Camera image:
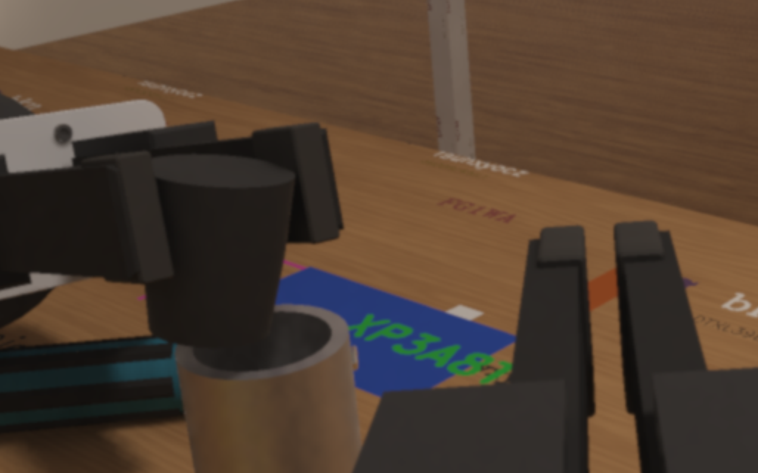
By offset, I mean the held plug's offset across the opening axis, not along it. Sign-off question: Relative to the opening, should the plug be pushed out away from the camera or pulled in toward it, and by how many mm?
Out away from the camera, 7 mm
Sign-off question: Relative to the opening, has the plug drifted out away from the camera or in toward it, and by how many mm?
In toward the camera, 7 mm
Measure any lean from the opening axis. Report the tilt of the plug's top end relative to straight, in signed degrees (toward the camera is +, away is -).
-5°
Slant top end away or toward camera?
toward
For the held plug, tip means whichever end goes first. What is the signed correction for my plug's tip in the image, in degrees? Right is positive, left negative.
11°
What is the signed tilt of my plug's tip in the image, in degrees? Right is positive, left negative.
-11°
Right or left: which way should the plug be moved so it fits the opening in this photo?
right
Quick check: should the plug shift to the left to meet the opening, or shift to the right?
It should shift to the right.
